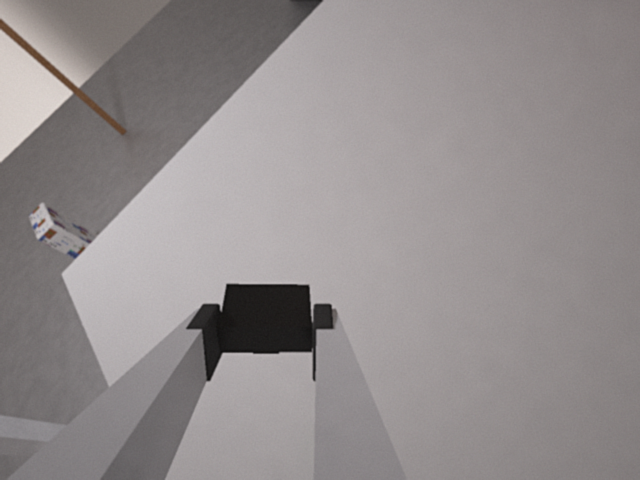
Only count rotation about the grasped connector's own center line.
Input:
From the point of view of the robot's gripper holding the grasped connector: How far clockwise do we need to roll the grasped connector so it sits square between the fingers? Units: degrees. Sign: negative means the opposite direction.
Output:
-4.6

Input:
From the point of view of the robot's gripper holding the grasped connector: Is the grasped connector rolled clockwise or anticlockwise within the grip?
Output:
clockwise

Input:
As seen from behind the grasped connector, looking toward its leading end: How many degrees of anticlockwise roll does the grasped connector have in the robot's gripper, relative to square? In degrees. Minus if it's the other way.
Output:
-4.6

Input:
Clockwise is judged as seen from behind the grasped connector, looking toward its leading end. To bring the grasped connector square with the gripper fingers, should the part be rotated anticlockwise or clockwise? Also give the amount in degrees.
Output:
anticlockwise, 4.6°
